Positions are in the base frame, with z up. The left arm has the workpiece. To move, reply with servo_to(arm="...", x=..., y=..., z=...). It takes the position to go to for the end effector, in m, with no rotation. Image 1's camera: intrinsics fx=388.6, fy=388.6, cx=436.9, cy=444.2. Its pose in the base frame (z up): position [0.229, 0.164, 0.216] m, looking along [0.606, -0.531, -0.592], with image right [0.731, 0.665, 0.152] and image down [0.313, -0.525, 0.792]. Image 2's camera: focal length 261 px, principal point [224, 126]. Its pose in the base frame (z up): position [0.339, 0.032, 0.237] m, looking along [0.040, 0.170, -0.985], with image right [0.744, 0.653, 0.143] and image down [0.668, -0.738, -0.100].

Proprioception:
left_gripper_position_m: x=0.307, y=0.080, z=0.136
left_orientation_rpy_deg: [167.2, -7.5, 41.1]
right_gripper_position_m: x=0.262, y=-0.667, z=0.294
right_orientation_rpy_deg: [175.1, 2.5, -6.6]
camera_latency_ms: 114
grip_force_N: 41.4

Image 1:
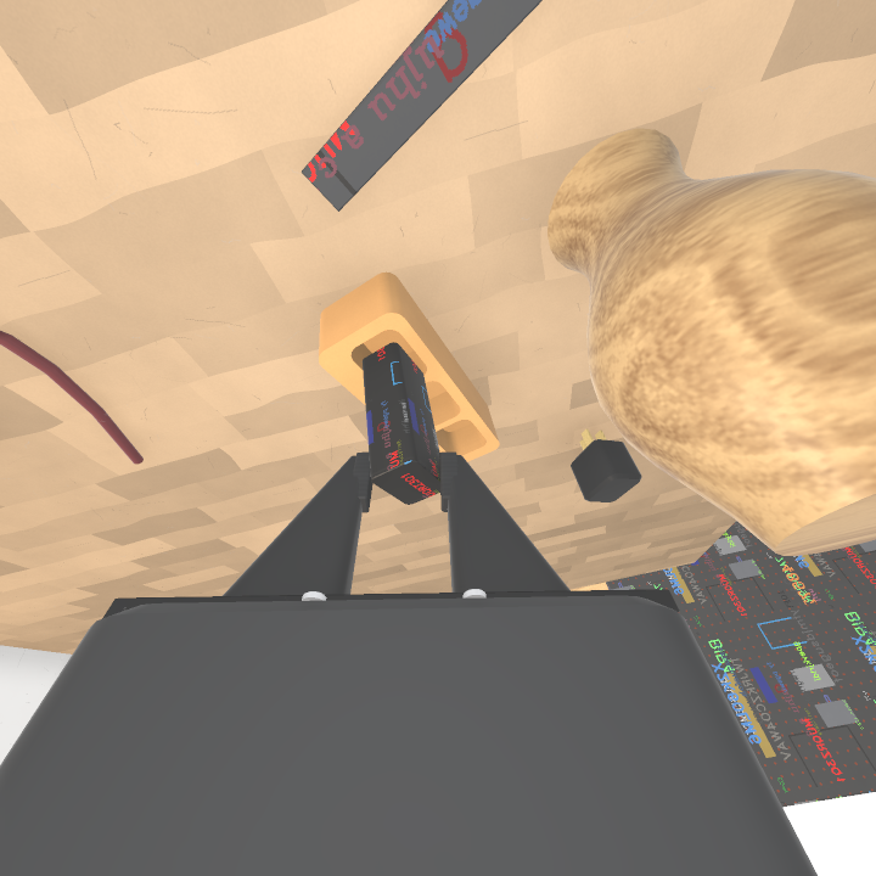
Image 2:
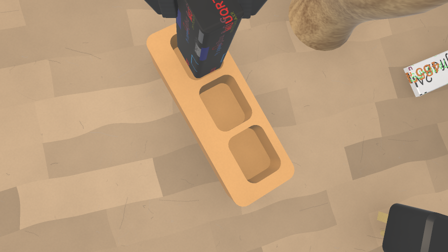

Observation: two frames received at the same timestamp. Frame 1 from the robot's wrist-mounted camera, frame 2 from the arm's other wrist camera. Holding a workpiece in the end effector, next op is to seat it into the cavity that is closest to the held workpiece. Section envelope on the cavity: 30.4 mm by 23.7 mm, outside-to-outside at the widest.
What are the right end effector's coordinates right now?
x=0.262, y=-0.667, z=0.294
